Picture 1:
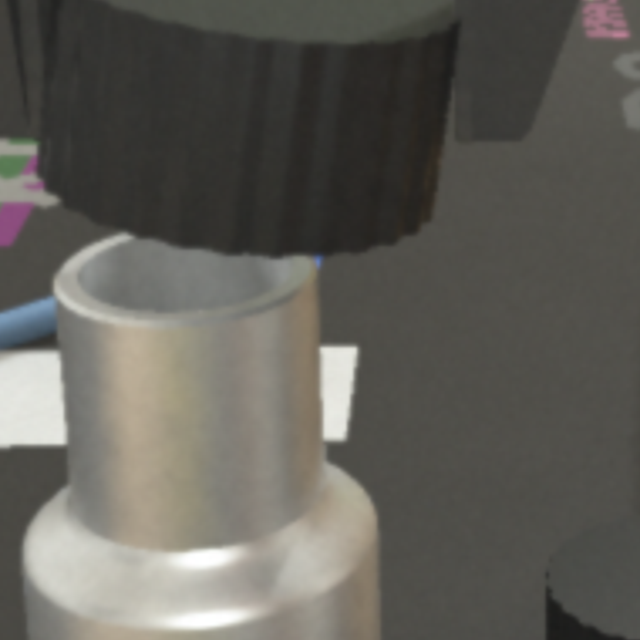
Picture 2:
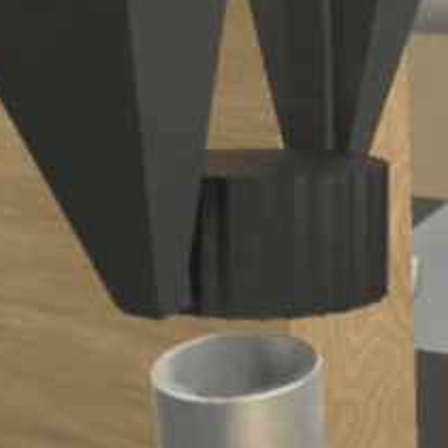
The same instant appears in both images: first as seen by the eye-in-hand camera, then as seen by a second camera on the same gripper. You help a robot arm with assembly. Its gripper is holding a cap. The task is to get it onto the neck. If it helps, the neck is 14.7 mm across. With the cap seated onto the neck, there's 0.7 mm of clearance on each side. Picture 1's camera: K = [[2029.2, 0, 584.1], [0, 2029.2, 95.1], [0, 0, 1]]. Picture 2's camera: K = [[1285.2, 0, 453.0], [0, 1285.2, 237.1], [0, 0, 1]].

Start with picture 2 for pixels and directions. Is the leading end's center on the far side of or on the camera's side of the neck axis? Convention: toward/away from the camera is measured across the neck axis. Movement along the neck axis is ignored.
far side
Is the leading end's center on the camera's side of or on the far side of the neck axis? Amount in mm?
far side, 2.2 mm
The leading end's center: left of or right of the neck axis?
right
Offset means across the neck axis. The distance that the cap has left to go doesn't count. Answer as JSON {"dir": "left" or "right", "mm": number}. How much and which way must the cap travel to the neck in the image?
{"dir": "left", "mm": 2.8}
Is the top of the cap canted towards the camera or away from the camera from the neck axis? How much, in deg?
away, 8°
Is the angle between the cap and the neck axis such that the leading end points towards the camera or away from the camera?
towards
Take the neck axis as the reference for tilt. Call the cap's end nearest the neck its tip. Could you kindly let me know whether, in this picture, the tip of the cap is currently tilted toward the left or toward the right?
The tip is tilted toward the left.
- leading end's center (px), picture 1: (238, 183)
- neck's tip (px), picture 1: (186, 269)
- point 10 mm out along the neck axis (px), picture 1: (177, 101)
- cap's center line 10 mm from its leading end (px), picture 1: (259, 9)
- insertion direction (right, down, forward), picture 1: [-0.01, 0.95, 0.31]
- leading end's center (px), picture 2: (264, 291)
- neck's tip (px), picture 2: (236, 362)
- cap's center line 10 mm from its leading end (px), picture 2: (263, 177)
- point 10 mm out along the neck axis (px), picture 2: (228, 254)
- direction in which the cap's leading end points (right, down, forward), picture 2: [-0.02, 0.98, 0.17]
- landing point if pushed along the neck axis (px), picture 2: (268, 349)
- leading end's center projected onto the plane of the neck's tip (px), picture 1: (243, 277)
